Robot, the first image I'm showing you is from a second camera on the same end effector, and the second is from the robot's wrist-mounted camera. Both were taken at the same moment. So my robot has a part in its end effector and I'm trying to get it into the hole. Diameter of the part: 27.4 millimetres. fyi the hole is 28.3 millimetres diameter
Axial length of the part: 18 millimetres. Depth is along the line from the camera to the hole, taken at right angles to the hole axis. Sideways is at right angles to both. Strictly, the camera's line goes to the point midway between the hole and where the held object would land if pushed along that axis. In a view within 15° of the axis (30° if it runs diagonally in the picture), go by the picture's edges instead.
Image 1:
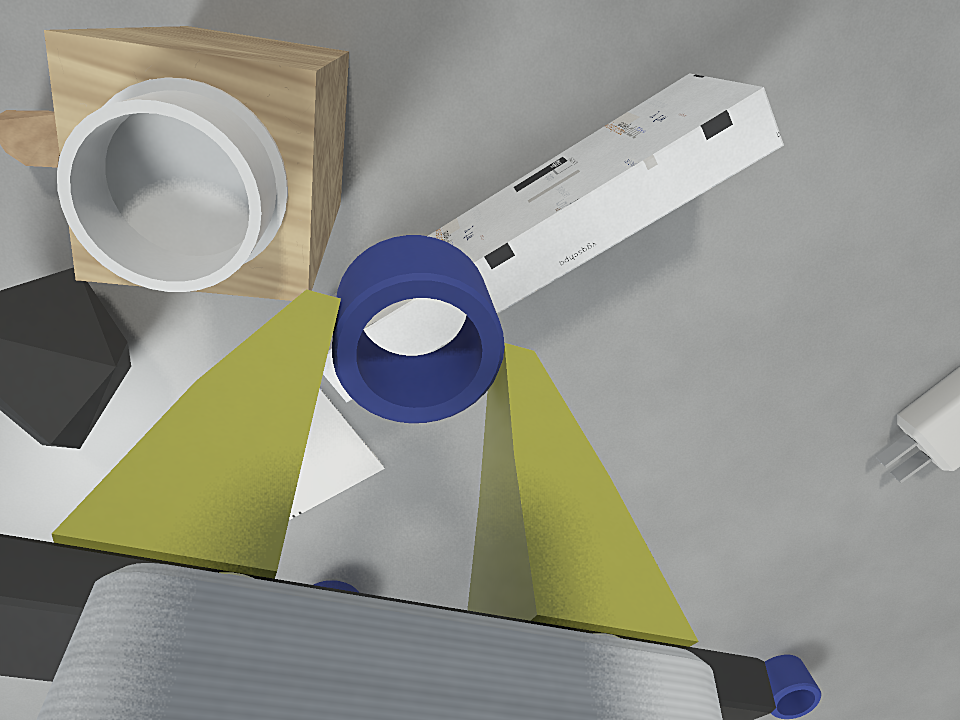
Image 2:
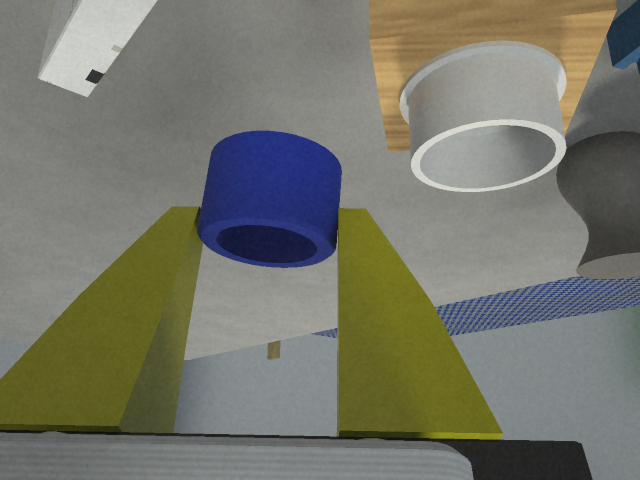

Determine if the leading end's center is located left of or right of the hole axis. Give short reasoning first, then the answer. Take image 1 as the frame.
Leading end at [413, 307], hole at [161, 202]
Gap along the axis ≈ 4.7 mm
Pushed straight in, it lands at [412, 298]
Its miss has a component of 267.3 px right
Scale that way ≈ 5.93 px/mm
Offset = 267.3 / 5.93 = 45.1 mm
Answer: right
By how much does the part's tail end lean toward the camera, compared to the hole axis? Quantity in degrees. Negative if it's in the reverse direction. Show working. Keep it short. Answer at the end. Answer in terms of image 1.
Leading end at [413, 307]
10 mm back along its center line: [416, 333]
If it were straight, that would be at [414, 330]
The difference has a component of 1.4 px away from the camera
At about 5.58 px/mm, that's 1.4 / 5.58 = 0.3 mm
Its tail end leans asin(0.3 / 10) = 2° that way, so its leading end points toward the camera
Answer: -2
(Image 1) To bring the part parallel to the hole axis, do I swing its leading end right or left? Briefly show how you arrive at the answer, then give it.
Leading end at [413, 307]
10 mm back along its center line: [416, 333]
If it were straight, that would be at [414, 330]
The difference has a component of 3.9 px right
At about 5.89 px/mm, that's 3.9 / 5.89 = 0.7 mm
Its tail end leans asin(0.7 / 10) = 4° that way, so its leading end points left
Answer: right
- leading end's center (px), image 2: [276, 167]
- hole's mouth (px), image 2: [485, 160]
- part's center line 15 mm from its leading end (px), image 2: [268, 233]
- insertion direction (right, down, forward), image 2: [0.02, -0.94, 0.34]
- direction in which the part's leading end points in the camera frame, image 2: [0.08, -0.92, 0.38]
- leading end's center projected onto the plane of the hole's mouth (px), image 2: [277, 148]
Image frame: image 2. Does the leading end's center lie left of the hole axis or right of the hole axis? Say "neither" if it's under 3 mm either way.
left
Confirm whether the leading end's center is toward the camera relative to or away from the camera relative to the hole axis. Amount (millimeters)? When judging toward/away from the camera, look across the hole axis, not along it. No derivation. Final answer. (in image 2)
toward, 9.2 mm
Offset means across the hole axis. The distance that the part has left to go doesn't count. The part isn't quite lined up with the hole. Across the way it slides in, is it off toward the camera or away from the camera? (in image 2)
toward
